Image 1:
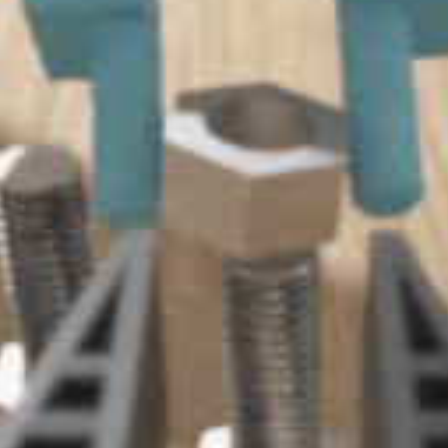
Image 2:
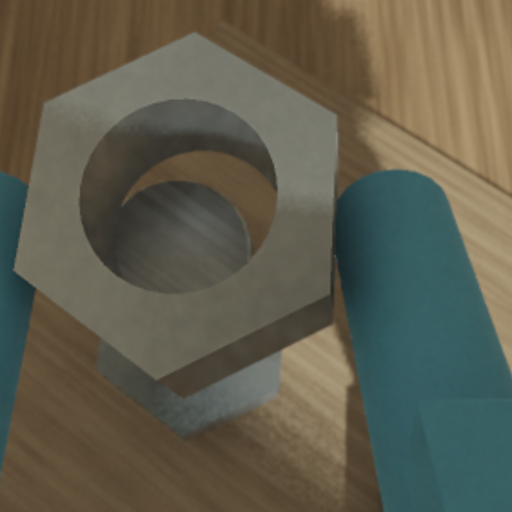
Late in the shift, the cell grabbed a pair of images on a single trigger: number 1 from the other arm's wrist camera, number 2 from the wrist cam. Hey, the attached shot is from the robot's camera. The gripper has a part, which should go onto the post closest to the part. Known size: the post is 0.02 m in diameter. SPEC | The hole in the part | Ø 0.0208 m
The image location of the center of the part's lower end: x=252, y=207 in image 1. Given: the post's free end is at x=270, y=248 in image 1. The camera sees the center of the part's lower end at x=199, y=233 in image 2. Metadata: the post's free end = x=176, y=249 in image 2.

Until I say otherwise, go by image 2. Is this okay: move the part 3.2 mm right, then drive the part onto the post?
No. That move goes the wrong way. Swing the part's tail end 6° right, pivoting on its leading end. Move the part 3.2 mm left. Then push it straight on.
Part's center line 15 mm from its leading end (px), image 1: x=259, y=135
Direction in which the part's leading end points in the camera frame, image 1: [-0.10, 0.78, 0.62]
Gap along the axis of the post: 8.7 mm
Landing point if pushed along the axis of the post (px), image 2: x=201, y=251
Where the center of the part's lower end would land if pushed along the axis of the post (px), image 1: x=253, y=247
